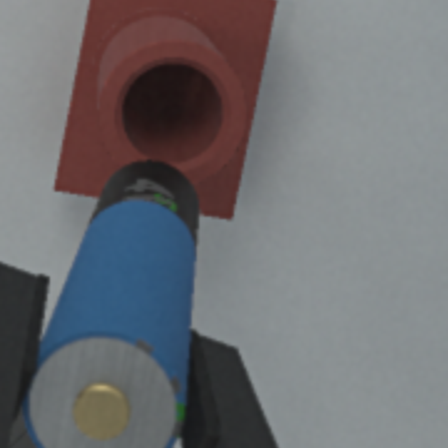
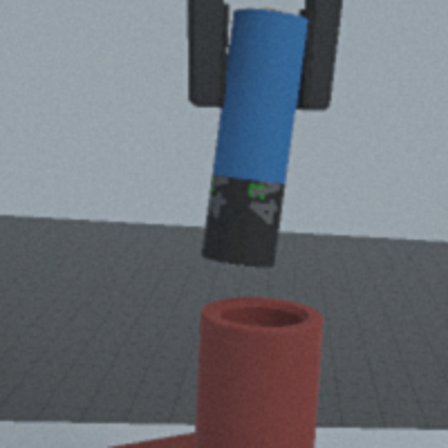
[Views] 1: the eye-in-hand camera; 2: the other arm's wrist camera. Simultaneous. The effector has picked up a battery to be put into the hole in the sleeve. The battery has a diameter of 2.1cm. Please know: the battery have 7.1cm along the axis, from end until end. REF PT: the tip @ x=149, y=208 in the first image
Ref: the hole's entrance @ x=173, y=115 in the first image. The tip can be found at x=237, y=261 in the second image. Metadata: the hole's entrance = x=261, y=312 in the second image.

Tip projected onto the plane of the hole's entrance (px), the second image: x=236, y=295
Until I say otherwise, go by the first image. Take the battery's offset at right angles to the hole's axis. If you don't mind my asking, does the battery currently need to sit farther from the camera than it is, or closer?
closer
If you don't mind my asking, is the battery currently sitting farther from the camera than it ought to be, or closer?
farther
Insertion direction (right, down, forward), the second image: [-0.05, 0.99, 0.16]
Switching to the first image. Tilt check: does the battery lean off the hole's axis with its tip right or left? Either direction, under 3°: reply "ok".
Right
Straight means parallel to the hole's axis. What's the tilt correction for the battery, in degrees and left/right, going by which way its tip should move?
8° left
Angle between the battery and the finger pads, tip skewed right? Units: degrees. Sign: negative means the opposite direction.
+7
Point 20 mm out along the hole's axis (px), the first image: x=181, y=138
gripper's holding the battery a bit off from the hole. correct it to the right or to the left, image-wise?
to the right
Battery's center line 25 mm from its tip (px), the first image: x=137, y=259
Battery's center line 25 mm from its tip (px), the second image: x=249, y=174
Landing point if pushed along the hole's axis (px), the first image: x=147, y=193
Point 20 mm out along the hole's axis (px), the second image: x=266, y=239
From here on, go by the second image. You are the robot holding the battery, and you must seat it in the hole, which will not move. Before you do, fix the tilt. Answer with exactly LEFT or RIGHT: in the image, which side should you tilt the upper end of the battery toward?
LEFT
